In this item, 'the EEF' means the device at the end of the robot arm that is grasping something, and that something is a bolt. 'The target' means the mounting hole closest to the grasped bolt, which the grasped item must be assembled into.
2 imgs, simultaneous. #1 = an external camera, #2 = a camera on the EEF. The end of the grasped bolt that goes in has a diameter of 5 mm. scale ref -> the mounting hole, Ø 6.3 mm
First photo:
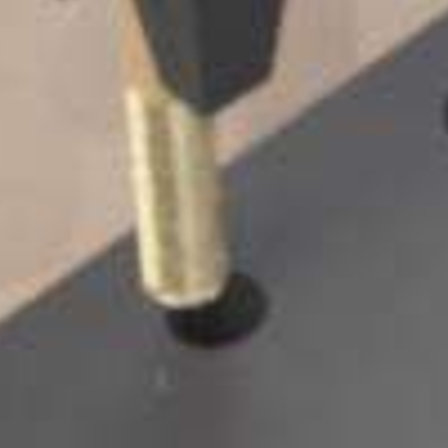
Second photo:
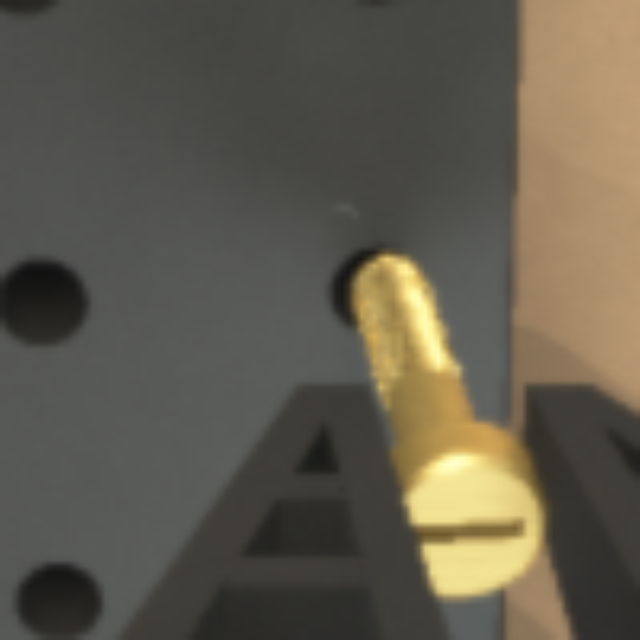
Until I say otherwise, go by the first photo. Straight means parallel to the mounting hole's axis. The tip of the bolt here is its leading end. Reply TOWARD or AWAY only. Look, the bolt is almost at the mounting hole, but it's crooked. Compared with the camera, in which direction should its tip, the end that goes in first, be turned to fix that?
AWAY

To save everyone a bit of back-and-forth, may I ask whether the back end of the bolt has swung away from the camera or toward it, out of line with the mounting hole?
Away

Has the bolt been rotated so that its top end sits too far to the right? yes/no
yes

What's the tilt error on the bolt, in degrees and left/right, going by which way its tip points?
5.3° left

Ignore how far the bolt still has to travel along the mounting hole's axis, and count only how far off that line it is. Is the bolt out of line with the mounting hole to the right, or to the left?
left
